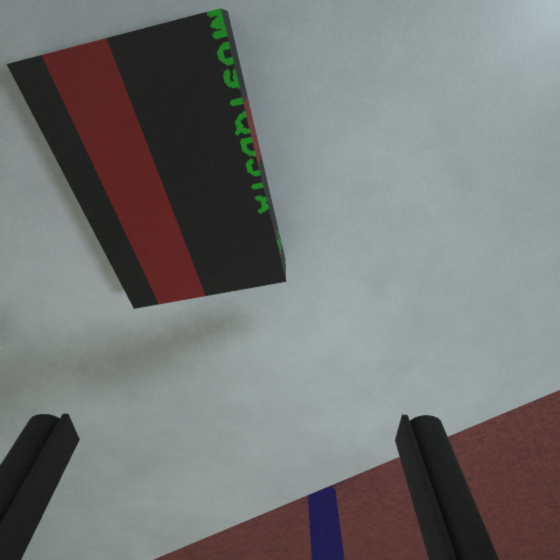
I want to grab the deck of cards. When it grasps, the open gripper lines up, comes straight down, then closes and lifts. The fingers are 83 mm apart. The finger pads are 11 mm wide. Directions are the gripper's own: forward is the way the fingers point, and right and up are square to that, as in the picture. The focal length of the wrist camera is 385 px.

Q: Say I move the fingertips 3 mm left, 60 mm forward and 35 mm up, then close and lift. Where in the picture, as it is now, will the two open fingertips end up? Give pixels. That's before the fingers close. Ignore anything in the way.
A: [116, 207] and [360, 209]

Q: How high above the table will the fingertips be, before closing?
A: 8 mm

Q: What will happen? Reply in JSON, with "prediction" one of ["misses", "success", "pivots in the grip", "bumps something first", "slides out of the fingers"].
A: {"prediction": "bumps something first"}

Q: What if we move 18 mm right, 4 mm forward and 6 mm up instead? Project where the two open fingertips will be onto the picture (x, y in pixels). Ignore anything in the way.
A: [145, 397] and [466, 398]
